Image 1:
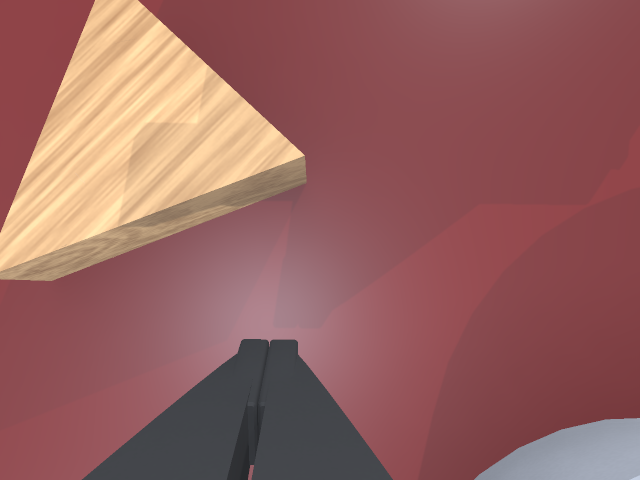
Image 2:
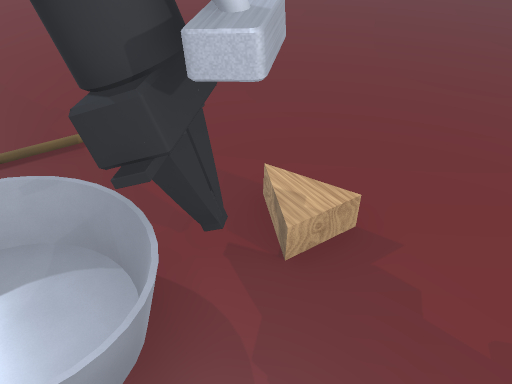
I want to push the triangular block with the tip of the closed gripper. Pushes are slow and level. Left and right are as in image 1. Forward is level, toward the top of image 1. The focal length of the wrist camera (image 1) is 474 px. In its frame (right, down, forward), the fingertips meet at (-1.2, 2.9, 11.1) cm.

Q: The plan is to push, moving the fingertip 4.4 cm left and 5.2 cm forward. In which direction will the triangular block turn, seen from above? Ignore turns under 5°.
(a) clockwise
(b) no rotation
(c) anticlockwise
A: a

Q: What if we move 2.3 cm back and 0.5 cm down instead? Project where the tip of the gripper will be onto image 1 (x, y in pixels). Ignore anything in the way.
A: (270, 460)
